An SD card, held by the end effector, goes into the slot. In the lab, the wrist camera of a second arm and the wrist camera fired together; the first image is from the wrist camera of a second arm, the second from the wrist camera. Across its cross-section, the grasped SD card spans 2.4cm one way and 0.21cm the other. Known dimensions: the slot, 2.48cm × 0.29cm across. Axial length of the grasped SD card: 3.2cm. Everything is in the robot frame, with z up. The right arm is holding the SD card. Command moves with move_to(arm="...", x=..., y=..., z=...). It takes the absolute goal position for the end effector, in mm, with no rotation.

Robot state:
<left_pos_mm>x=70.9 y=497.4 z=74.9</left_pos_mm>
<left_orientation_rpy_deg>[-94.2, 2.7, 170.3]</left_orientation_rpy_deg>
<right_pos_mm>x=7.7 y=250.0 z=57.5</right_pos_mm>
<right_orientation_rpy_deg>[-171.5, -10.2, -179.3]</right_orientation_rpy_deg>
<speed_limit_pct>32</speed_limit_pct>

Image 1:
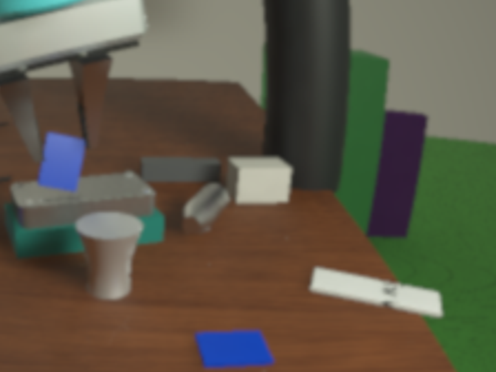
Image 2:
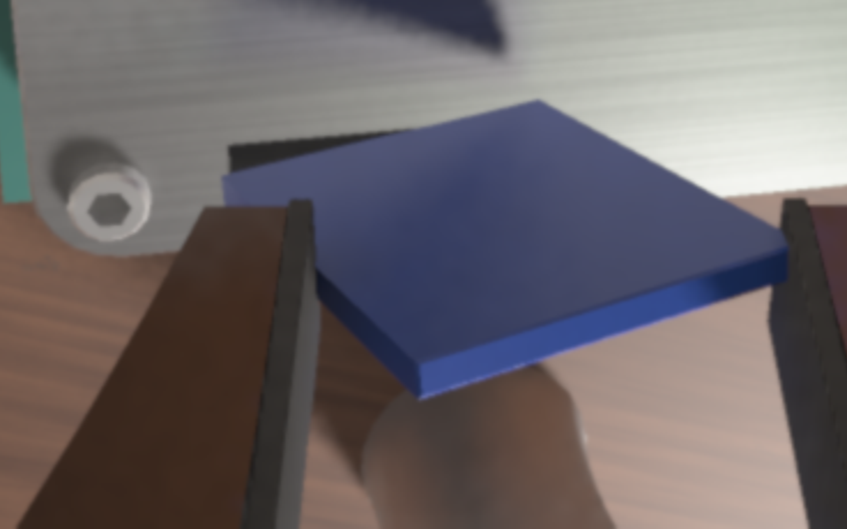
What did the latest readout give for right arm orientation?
[-171.5, -10.2, -179.3]
